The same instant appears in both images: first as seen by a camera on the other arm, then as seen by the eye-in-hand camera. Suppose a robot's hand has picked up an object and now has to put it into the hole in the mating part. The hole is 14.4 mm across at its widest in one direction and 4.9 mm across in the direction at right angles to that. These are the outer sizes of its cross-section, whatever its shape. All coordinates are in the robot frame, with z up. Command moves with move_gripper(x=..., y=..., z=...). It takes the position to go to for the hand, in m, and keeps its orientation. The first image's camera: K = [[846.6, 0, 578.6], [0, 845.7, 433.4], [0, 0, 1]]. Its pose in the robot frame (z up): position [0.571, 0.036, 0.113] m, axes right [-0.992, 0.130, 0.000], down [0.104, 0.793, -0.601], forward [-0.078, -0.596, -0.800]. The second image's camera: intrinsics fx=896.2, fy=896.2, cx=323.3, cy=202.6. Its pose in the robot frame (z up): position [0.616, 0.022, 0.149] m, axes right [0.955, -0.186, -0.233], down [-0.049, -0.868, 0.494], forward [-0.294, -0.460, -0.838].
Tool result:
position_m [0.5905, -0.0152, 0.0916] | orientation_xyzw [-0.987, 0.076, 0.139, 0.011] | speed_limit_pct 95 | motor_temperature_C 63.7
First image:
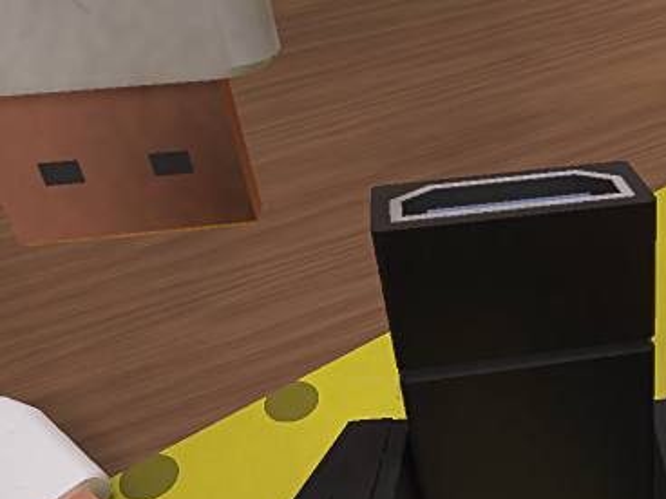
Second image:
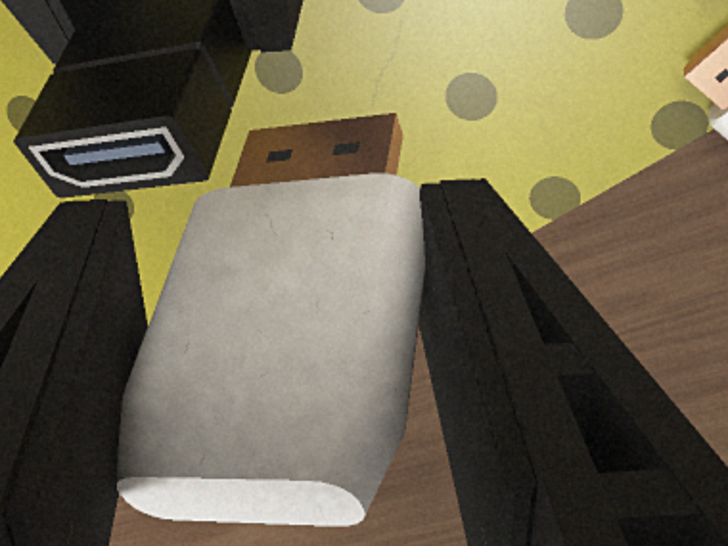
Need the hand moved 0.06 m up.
move_gripper(x=0.5905, y=-0.0152, z=0.1516)

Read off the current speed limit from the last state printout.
95%
